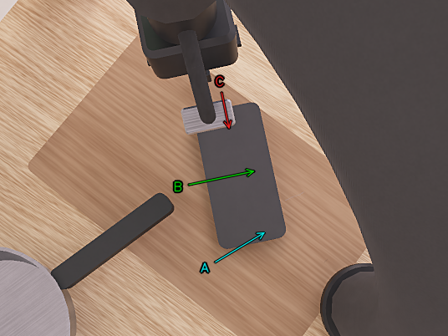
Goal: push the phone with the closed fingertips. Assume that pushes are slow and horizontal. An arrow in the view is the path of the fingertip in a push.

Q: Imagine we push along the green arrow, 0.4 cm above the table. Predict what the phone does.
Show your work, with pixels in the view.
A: The push goes from (188, 184) to (253, 171).
In the view, it goes mostly right.
The center of mass is at (239, 174).
The push's line passes through the center of mass.
Pushing right, through the center of mass, slides it with almost no turn.
Answer: It slides along with almost no turn.
